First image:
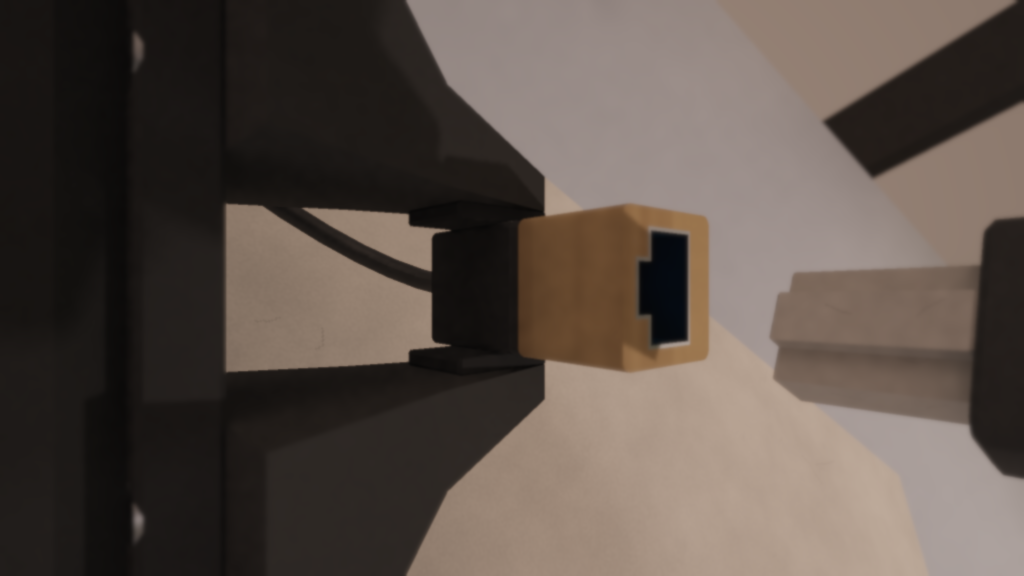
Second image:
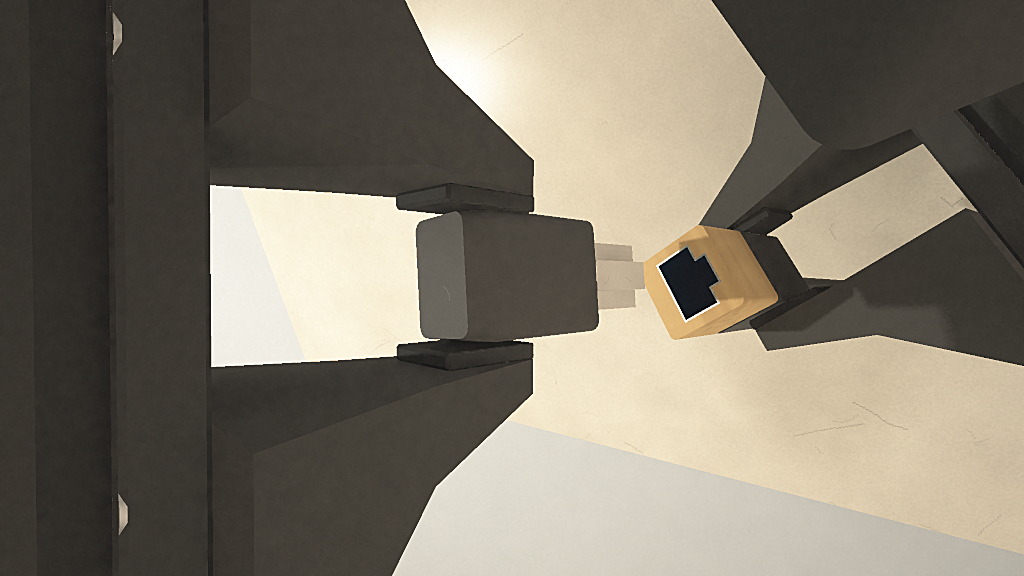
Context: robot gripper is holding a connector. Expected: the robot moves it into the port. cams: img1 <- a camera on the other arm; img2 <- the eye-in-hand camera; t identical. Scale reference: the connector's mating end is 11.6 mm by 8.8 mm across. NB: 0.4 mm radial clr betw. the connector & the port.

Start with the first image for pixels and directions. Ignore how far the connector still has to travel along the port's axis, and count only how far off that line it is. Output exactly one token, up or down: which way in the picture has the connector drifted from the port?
down

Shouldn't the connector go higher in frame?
Yes

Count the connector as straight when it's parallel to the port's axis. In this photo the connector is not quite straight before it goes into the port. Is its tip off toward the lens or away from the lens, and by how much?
Away from the lens, 2°

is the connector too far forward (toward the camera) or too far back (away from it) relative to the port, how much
too far back, 6.8 mm

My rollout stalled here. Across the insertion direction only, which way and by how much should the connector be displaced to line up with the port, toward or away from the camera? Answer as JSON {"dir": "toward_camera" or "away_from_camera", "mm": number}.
{"dir": "toward_camera", "mm": 6.8}

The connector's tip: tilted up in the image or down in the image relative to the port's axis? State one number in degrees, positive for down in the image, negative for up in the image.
1

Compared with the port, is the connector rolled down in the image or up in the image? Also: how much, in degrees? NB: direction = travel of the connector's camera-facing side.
up, 26°

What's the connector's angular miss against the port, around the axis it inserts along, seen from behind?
26 degrees clockwise
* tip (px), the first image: (795, 336)
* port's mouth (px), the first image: (669, 287)
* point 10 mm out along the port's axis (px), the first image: (761, 287)
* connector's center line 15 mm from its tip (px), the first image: (990, 347)
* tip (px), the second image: (619, 277)
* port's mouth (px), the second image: (686, 283)
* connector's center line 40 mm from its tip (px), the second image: (456, 277)
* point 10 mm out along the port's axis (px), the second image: (658, 283)
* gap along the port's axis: 10.5 mm
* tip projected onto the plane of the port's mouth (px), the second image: (650, 278)
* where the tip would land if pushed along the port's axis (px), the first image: (701, 330)

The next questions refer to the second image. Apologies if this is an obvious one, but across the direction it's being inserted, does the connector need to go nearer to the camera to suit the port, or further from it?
nearer

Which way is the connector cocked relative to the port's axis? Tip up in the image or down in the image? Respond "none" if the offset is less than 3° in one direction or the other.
none
